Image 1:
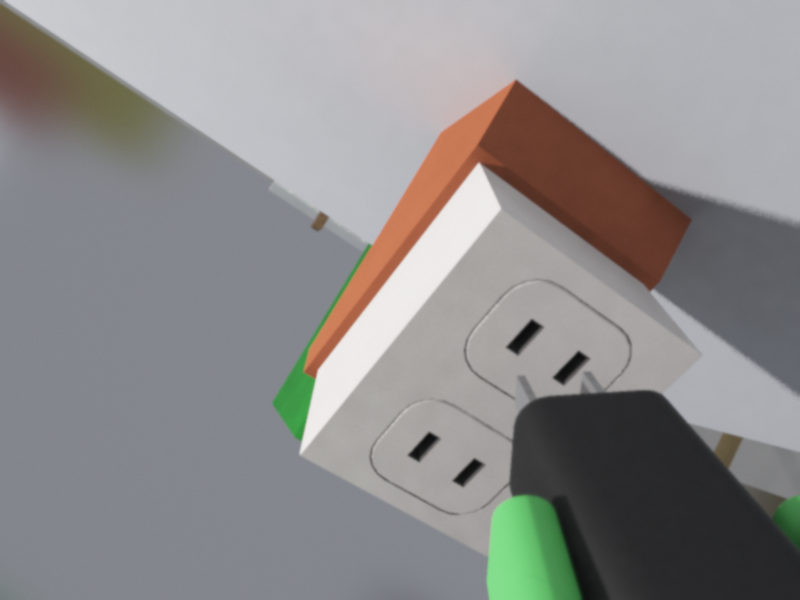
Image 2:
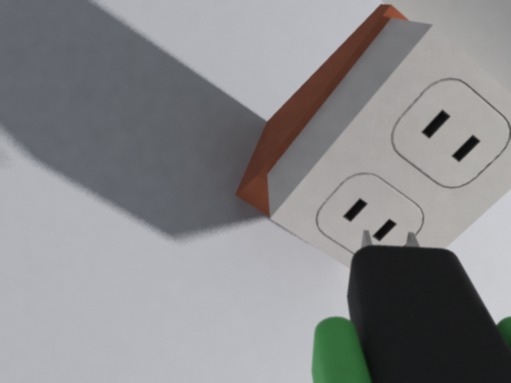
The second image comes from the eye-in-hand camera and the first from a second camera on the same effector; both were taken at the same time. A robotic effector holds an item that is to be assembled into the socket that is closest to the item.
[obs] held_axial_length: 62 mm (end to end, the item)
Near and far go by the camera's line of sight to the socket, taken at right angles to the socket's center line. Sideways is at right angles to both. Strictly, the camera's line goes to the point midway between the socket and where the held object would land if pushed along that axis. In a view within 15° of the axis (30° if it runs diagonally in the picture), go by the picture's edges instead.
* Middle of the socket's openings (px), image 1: [548, 353]
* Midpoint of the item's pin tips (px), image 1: [551, 386]
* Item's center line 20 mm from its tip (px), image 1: [590, 453]
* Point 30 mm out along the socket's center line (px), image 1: [587, 446]
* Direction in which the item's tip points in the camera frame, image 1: [-0.10, -0.41, 0.91]
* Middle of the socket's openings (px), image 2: [369, 220]
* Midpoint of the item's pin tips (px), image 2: [386, 239]
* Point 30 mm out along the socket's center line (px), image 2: [399, 279]
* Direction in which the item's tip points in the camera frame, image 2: [0.10, -0.46, 0.88]
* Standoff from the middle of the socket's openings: 11.8 mm
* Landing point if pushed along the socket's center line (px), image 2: [375, 219]
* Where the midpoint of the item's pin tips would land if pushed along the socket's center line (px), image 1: [539, 354]

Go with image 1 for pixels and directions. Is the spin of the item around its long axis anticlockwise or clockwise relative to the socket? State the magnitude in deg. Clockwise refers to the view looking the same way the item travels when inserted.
36.0° anticlockwise

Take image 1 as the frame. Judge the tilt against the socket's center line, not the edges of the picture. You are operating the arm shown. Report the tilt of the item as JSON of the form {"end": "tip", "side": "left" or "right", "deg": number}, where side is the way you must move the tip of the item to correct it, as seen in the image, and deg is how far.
{"end": "tip", "side": "right", "deg": 5.8}

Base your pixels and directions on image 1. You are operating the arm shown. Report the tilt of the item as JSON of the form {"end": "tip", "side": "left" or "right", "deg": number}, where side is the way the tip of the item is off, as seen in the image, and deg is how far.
{"end": "tip", "side": "left", "deg": 5.8}
